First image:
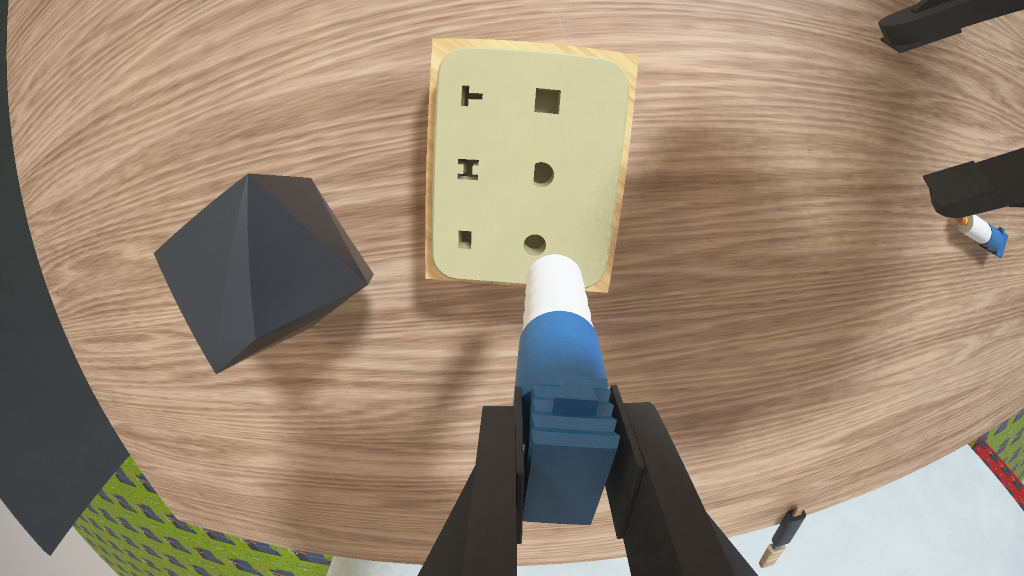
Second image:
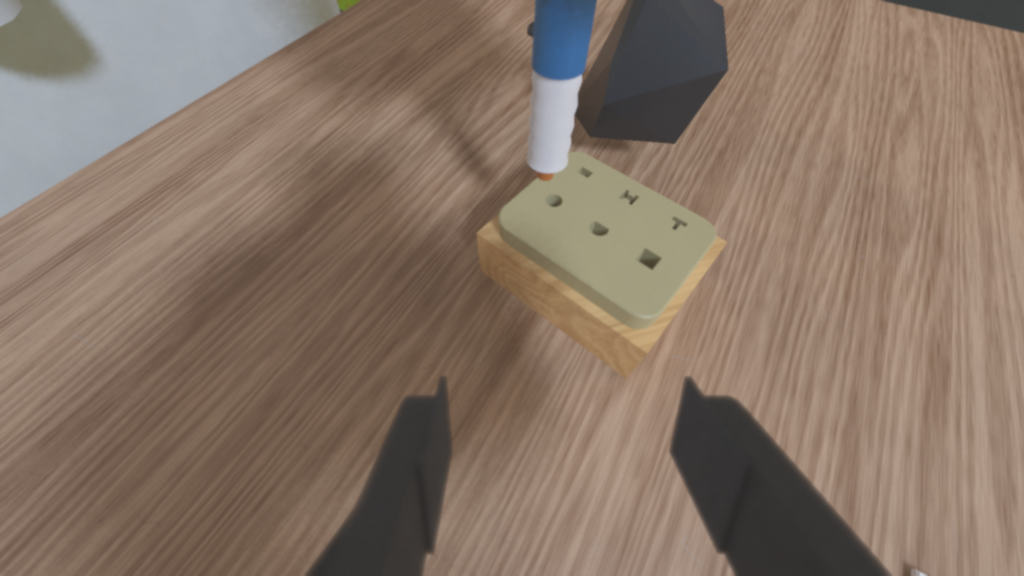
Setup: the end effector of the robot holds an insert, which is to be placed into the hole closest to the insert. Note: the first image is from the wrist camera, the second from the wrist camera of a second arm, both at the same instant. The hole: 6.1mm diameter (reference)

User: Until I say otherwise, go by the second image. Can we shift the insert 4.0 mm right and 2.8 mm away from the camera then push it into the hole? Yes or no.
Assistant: No. Tilt the insert's back end 2.2 degrees towards the camera, pivoting on its tip. Then make that move, and guide it straight in.
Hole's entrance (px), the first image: (534, 245)
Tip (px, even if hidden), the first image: (553, 270)
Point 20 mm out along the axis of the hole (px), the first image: (536, 271)
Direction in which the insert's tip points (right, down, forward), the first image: [0.07, -0.41, 0.91]
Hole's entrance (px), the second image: (554, 200)
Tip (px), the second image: (545, 175)
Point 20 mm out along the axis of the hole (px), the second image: (560, 155)
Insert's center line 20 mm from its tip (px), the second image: (551, 119)
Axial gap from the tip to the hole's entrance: 13.6 mm
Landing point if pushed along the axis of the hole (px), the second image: (541, 205)
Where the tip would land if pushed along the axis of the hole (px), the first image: (550, 253)

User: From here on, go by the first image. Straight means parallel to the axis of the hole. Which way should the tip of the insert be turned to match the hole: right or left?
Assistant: Left

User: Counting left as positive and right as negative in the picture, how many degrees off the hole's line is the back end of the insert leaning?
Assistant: 2.2°
